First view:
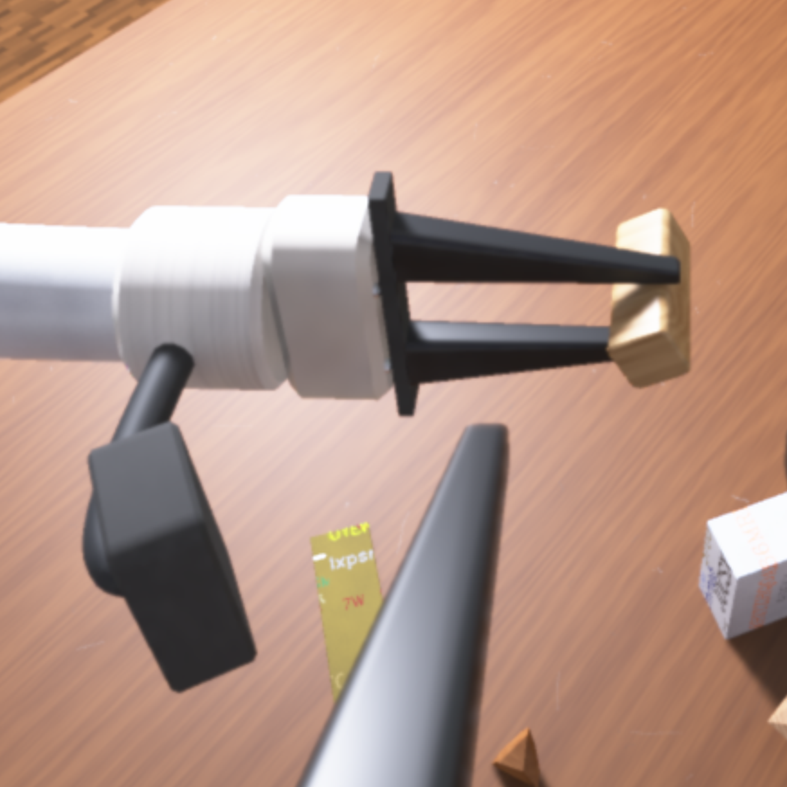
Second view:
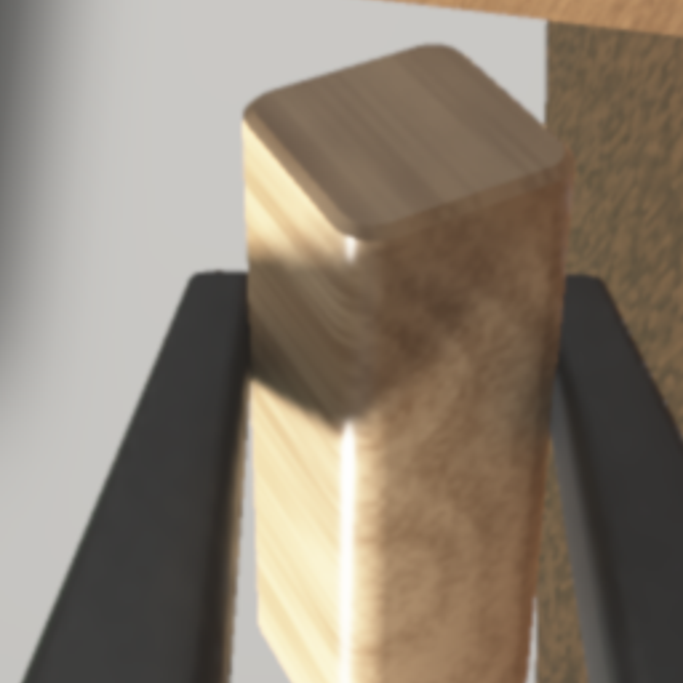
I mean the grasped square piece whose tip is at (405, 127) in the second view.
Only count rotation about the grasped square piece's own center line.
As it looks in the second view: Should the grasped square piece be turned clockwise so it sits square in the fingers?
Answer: yes
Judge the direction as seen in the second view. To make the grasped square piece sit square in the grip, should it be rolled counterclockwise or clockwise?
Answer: clockwise
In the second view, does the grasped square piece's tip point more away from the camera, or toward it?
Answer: toward
